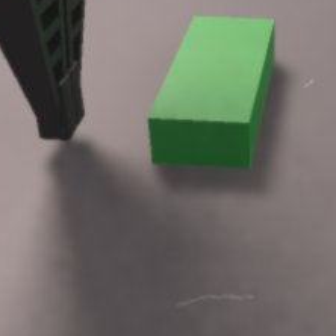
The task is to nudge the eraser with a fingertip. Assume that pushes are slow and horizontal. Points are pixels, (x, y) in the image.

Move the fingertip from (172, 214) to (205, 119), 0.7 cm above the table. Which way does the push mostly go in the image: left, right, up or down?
up

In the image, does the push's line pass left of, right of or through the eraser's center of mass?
Through it

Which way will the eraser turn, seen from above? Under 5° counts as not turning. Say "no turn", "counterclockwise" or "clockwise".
no turn
